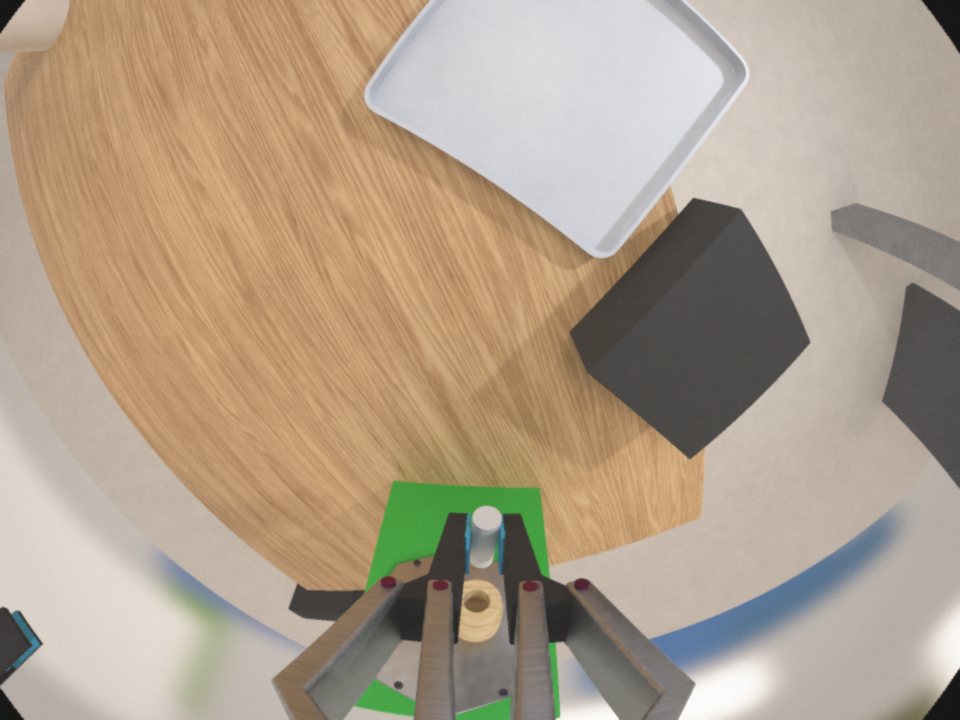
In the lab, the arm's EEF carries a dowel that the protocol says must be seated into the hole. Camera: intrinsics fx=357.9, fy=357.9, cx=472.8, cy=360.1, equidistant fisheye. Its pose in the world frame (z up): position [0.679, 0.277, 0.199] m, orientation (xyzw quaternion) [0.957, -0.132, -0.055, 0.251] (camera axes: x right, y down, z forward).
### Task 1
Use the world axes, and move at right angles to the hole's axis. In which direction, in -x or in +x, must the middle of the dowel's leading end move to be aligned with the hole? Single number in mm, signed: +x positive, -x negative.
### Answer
-0.7

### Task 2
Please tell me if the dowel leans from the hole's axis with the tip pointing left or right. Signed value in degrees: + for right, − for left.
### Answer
-1.7

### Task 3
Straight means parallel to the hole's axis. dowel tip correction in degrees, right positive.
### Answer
1.7

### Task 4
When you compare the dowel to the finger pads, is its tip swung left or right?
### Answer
left

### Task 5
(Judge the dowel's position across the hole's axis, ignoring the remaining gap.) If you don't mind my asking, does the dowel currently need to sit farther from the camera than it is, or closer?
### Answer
closer

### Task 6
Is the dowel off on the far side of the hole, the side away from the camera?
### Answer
Yes

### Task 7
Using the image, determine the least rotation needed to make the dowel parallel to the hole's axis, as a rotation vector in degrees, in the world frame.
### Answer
[-3, 1, 2]

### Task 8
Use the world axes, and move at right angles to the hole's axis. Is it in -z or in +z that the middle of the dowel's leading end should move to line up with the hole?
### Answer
+z

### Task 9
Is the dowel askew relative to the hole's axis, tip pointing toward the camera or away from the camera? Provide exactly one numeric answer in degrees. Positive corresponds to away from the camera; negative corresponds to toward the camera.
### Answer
3.1

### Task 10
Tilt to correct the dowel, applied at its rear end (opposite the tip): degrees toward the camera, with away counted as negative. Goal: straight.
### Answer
-3.1°

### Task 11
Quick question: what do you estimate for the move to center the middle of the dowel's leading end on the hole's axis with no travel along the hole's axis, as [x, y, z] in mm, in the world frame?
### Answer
[-0.7, 0.2, 7.4]
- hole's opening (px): (476, 600)
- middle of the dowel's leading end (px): (481, 557)
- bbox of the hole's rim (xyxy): [463, 588, 489, 611]
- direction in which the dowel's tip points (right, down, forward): [-0.05, 0.84, 0.54]
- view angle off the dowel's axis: 25.8 degrees
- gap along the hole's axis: 38.7 mm
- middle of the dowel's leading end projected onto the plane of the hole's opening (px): (478, 588)
